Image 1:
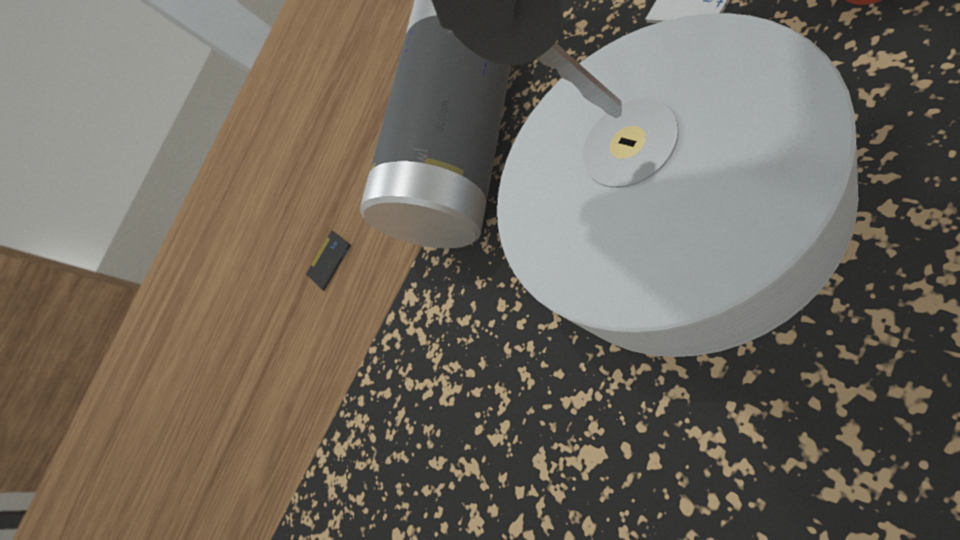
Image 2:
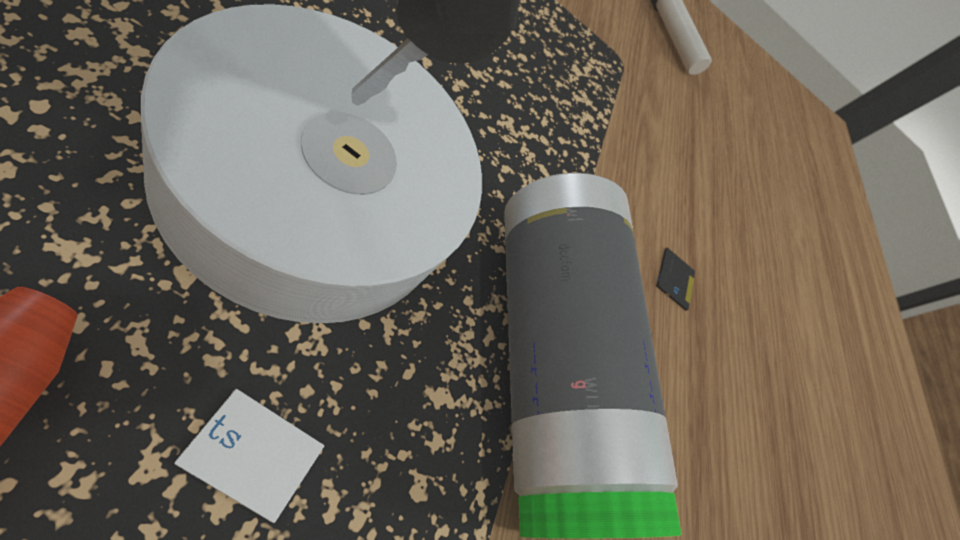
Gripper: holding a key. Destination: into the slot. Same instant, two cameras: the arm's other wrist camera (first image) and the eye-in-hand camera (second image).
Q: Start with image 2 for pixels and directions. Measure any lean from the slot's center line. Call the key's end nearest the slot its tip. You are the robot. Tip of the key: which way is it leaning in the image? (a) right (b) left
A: b
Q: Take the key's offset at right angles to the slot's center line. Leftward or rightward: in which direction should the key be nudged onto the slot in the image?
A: Rightward
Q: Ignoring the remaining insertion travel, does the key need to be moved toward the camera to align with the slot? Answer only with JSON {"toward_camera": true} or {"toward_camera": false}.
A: {"toward_camera": true}
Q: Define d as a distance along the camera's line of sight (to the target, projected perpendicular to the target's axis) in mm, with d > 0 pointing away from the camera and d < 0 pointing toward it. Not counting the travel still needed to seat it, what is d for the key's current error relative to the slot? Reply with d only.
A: 2
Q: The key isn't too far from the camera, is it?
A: Yes, it is.
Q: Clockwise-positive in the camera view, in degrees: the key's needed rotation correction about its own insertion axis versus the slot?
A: 28°
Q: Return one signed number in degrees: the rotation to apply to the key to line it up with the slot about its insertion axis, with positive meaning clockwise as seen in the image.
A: 28
